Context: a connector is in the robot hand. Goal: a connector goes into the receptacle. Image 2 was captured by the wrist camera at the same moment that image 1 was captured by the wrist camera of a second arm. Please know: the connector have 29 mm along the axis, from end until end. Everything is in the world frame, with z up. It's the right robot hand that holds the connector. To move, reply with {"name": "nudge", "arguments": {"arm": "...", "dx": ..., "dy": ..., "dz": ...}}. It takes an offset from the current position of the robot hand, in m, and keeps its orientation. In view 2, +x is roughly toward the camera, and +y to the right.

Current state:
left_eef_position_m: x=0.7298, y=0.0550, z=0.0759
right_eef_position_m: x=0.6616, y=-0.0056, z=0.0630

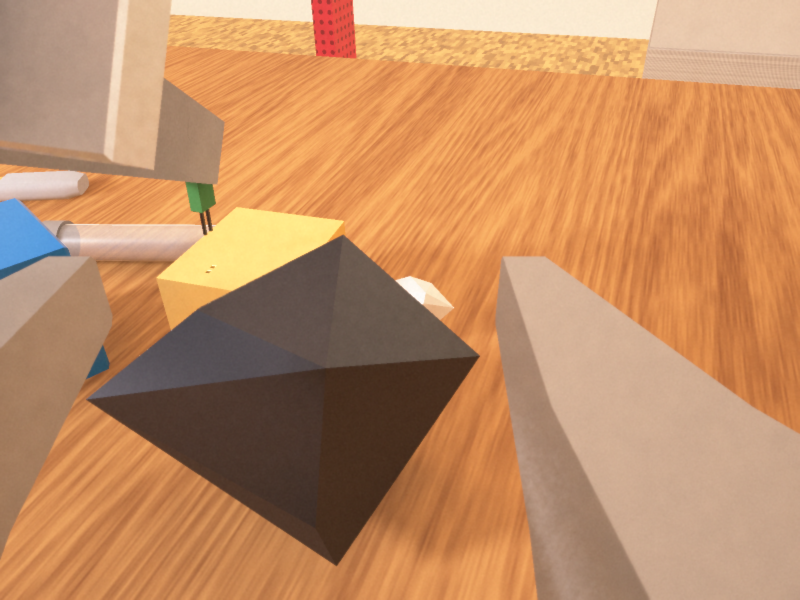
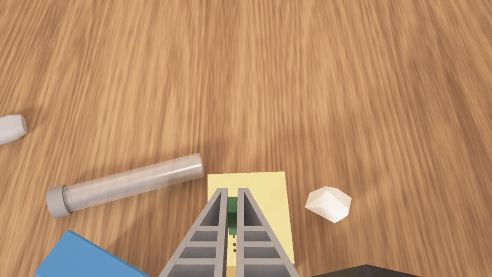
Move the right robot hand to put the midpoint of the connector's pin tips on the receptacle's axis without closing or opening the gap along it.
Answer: {"name": "nudge", "arguments": {"arm": "right", "dx": 0.0026, "dy": 0.0000, "dz": 0.0000}}
